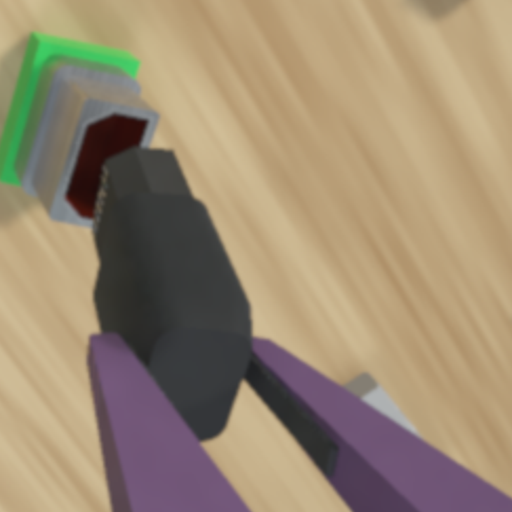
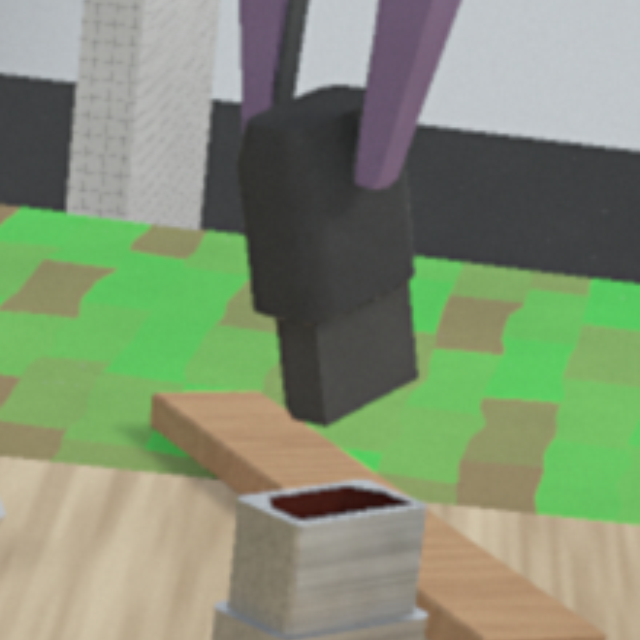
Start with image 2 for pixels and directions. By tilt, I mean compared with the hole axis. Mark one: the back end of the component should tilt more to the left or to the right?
right
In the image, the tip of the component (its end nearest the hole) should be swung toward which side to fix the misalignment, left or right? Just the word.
left
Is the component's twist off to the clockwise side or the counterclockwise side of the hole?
counterclockwise
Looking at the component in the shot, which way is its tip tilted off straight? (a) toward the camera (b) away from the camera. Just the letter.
b
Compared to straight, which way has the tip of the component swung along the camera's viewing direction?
Away from the camera
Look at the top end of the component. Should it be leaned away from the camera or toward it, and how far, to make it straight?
Away from the camera, 6 degrees
